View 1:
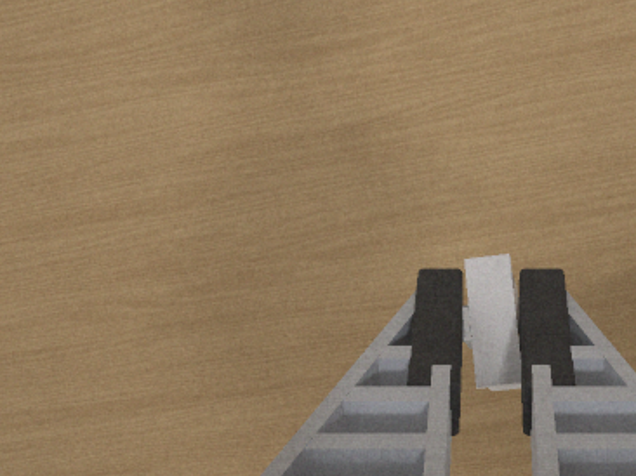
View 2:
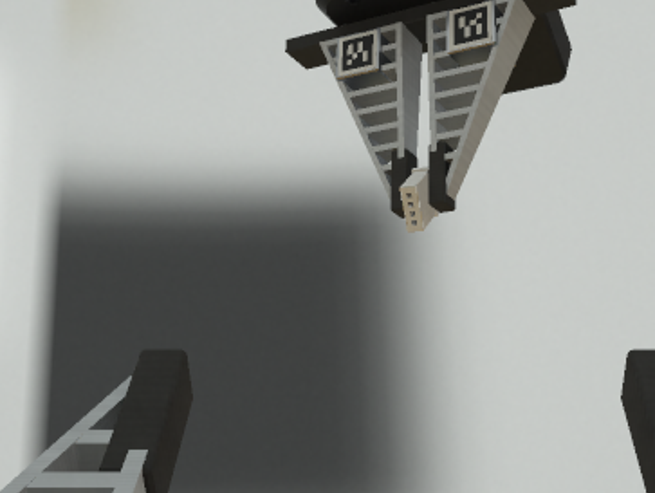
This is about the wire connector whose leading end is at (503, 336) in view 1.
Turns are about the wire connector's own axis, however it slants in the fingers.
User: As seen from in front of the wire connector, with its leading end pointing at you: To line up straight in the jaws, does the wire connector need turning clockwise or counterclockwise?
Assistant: counterclockwise

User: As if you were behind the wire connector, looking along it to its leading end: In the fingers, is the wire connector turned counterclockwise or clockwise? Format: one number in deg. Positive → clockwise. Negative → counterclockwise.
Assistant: -6
